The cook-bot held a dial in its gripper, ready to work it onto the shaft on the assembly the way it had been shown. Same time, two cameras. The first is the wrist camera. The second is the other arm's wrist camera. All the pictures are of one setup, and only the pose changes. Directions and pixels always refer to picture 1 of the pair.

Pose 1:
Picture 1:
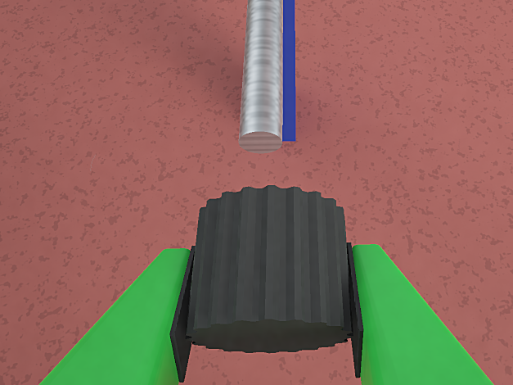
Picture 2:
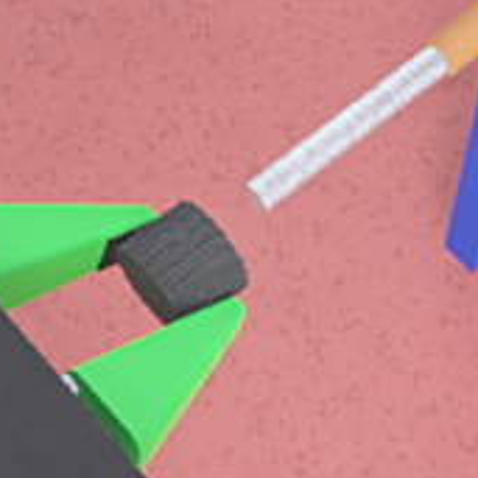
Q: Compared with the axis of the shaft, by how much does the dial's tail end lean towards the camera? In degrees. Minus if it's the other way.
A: +0.8
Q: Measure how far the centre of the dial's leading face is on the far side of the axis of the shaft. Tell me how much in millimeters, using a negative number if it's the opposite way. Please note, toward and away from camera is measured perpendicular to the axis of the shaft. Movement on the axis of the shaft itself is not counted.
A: +0.3

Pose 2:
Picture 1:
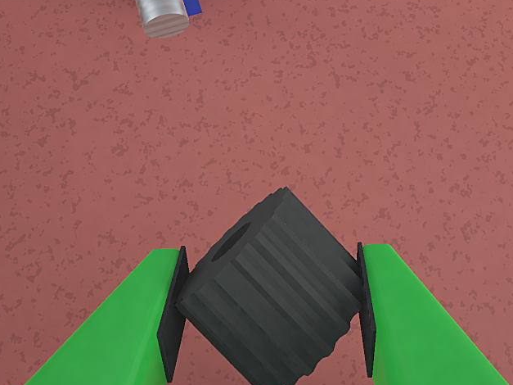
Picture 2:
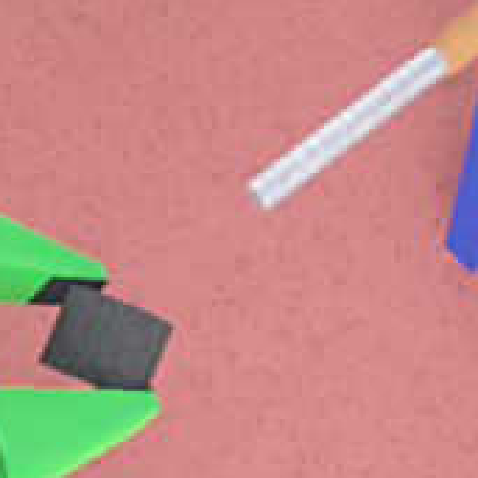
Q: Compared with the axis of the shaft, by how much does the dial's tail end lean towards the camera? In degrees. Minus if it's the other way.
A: -14.9
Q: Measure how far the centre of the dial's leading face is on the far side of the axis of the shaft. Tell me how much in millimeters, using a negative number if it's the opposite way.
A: +1.8

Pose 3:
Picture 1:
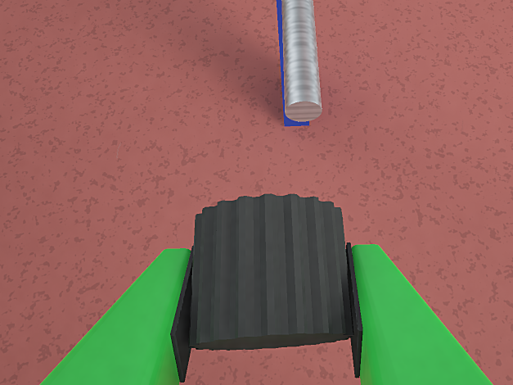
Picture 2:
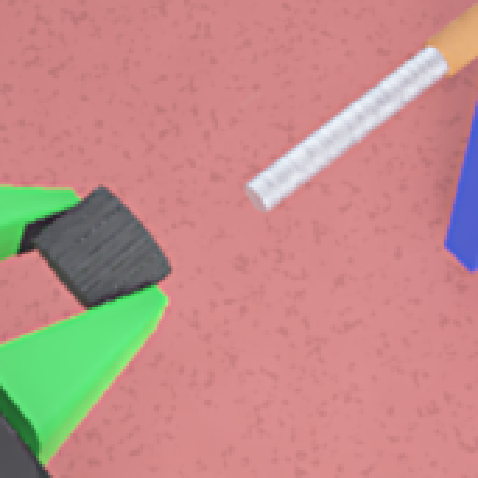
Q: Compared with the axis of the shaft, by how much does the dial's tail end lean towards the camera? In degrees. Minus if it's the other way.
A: -4.4
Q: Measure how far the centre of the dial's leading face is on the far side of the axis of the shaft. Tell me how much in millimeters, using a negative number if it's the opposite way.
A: -9.4

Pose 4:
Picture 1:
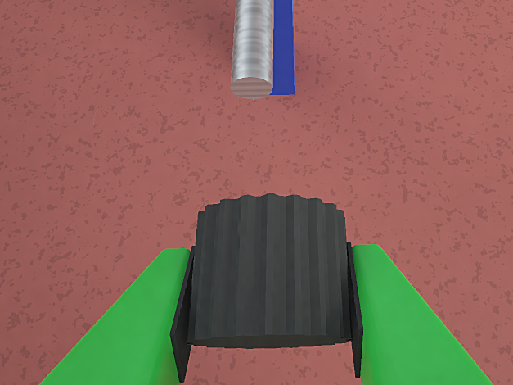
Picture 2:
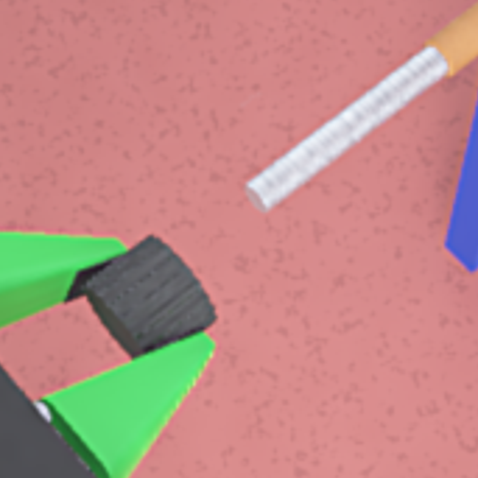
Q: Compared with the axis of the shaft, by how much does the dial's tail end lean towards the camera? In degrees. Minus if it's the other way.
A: 0.0
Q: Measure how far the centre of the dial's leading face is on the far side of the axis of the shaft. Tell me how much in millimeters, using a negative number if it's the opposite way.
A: +0.5

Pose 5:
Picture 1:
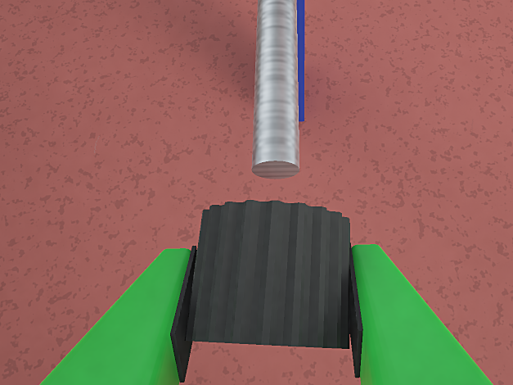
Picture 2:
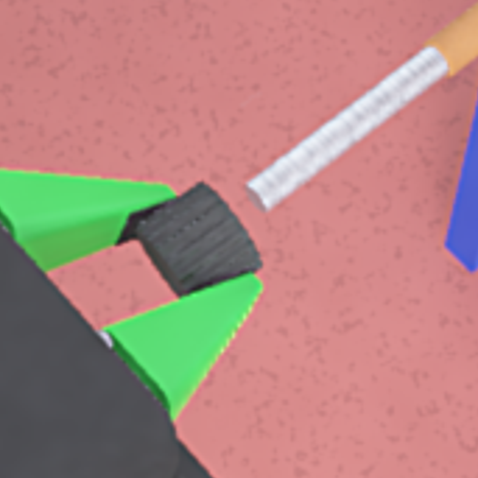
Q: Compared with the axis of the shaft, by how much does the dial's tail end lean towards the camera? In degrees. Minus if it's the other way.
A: -4.2
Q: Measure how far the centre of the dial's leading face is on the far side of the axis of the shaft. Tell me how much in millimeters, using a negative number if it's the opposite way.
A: +2.6

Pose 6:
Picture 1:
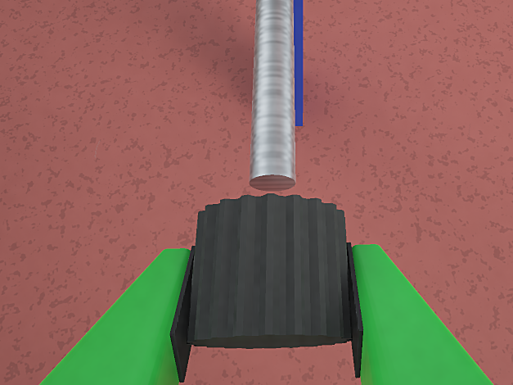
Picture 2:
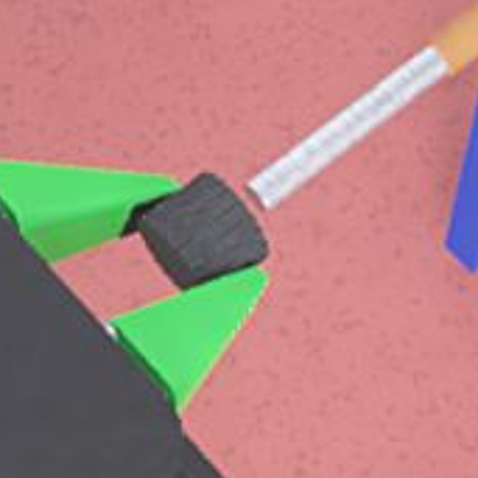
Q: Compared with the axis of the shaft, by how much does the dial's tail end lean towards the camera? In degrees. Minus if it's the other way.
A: 0.0
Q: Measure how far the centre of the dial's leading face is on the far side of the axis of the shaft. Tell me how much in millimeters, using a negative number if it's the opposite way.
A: 0.0
